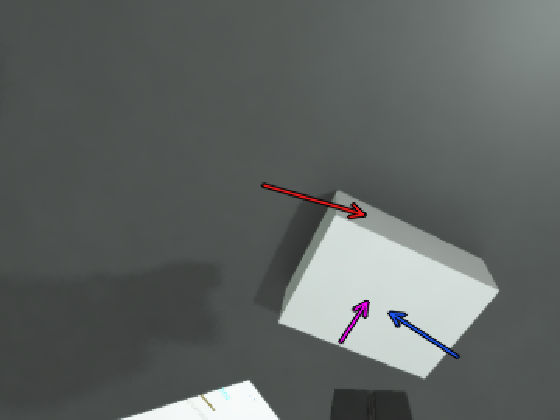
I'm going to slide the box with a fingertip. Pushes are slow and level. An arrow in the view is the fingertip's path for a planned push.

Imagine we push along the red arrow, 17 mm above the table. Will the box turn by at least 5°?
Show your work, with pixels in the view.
The push goes from [263, 185] to [363, 214].
In the view, it goes mostly right.
The center of mass is at [383, 289].
The push's line passes above the center of mass.
Pushing right, above the center of mass, turns it clockwise.
Answer: Yes
